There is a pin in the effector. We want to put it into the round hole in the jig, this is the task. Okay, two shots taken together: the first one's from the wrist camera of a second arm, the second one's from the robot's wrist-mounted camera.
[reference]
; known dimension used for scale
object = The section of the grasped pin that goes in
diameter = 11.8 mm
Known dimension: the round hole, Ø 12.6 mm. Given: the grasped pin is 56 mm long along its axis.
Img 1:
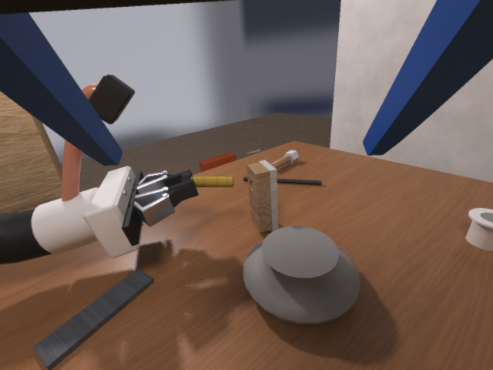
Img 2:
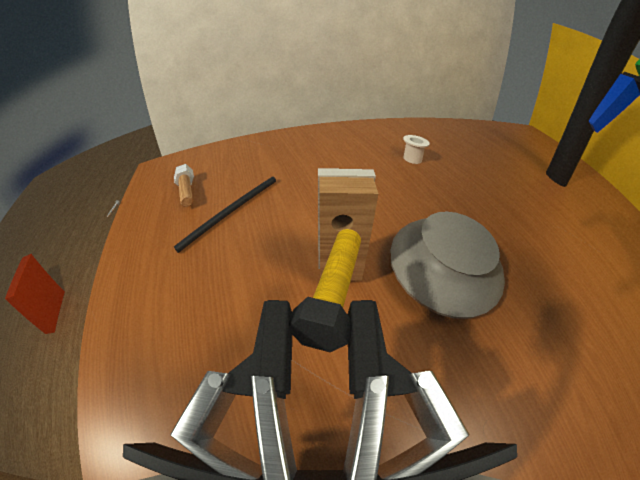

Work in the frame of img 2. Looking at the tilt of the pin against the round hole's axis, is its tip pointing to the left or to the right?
Right
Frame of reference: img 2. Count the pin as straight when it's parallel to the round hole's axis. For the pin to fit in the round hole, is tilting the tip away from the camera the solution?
No
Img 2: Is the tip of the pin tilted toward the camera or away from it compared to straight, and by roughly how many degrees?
Away from the camera, 9°
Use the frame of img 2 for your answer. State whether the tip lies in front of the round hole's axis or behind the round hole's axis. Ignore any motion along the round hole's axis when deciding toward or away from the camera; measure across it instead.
In front
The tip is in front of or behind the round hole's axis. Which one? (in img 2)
In front
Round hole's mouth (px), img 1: (251, 185)
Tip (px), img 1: (233, 182)
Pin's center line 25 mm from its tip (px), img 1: (211, 181)
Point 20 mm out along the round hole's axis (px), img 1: (234, 188)
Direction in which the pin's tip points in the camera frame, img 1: [1.00, 0.01, 0.02]
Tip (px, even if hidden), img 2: (349, 237)
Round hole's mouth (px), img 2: (342, 223)
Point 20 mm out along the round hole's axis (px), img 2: (344, 249)
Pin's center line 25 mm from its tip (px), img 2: (337, 273)
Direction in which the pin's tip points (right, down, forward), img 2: [0.28, -0.61, 0.75]
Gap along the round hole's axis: 20.5 mm
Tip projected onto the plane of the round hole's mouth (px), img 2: (346, 210)
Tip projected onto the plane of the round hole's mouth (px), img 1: (251, 178)
